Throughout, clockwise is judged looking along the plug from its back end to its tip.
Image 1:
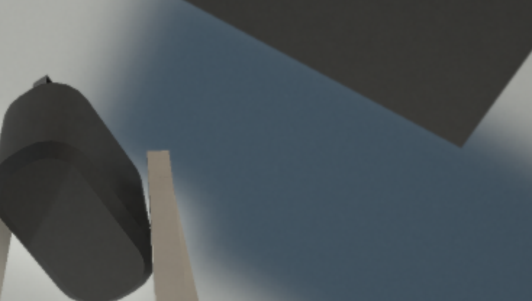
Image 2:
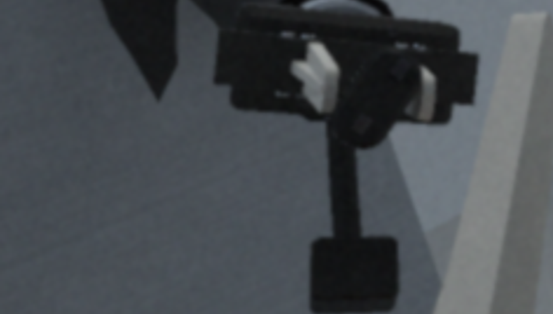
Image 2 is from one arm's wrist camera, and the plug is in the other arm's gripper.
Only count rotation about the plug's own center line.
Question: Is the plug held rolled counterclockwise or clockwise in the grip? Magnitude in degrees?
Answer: counterclockwise, 29°
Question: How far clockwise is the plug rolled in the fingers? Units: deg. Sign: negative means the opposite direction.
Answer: -29
